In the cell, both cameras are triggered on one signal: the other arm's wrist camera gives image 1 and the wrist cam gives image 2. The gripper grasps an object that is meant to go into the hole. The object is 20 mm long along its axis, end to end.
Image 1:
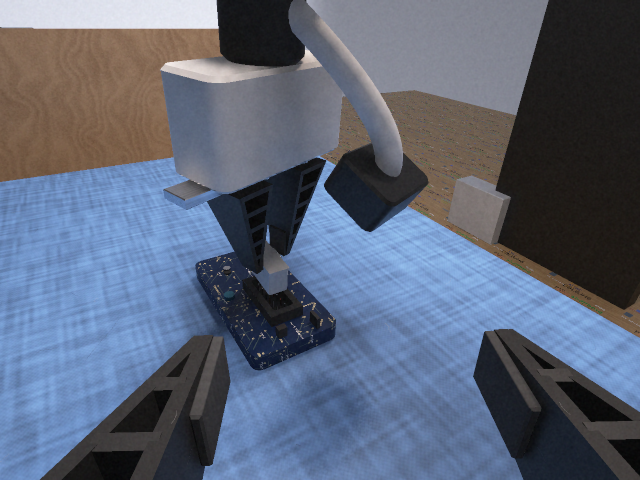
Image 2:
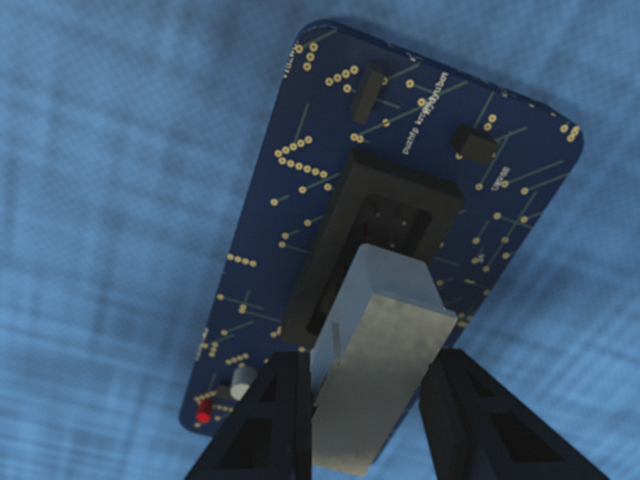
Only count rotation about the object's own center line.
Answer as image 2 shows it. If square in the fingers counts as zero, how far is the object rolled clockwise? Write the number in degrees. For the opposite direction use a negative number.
21

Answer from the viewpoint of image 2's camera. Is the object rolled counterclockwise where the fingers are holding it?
no

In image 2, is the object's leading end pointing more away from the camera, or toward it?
away

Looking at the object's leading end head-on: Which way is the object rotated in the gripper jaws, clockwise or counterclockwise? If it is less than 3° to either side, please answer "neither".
counterclockwise
